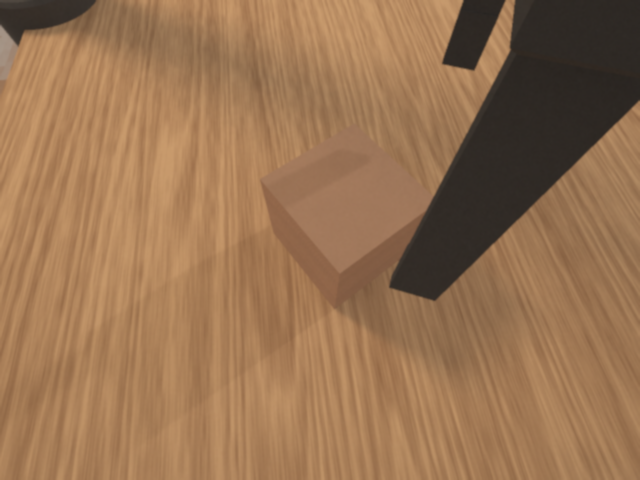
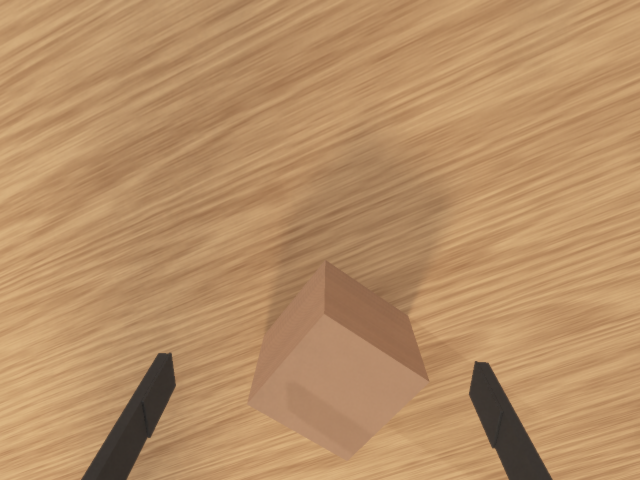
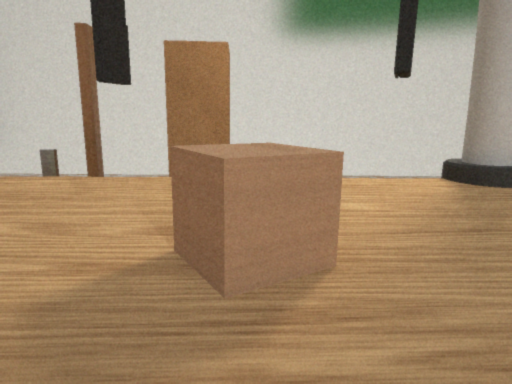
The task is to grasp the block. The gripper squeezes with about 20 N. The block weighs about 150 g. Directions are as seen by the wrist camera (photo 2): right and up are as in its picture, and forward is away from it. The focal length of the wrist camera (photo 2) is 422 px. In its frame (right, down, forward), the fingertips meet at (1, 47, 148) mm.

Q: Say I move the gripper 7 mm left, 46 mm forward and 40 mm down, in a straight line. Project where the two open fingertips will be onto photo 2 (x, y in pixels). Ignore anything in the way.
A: (194, 425) and (420, 432)

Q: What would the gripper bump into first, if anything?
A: Nothing

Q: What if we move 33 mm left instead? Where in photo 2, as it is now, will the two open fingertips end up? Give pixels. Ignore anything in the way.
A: (78, 369) and (375, 377)

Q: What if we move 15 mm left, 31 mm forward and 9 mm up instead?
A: (163, 325) and (409, 331)

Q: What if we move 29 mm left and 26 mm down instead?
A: (91, 444) and (388, 453)

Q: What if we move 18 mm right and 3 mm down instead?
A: (224, 376) and (522, 385)

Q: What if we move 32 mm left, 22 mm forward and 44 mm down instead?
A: (113, 462) and (371, 470)

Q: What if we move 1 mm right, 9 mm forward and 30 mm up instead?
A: (186, 281) and (466, 288)

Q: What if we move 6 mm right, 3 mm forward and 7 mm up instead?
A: (194, 347) and (486, 355)

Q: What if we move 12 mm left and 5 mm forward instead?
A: (147, 364) and (434, 373)
